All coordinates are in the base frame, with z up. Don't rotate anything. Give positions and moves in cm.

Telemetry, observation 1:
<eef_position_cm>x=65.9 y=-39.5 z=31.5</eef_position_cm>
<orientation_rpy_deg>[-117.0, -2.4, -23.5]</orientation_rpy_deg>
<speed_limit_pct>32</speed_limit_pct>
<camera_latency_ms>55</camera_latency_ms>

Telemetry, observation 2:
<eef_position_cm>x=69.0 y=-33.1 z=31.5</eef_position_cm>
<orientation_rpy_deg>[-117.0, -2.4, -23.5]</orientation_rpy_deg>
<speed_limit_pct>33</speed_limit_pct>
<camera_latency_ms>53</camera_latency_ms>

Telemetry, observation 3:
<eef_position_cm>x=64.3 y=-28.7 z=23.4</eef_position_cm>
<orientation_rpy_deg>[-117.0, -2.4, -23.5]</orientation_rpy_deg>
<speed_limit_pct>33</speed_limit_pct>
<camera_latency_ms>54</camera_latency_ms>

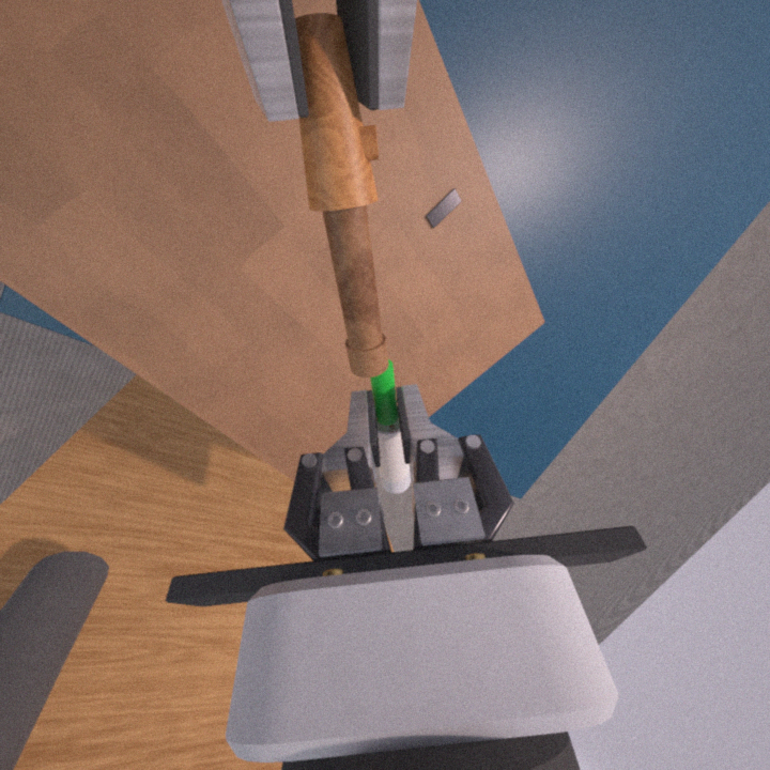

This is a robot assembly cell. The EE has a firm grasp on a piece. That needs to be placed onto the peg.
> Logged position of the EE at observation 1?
x=65.9 y=-39.5 z=31.5
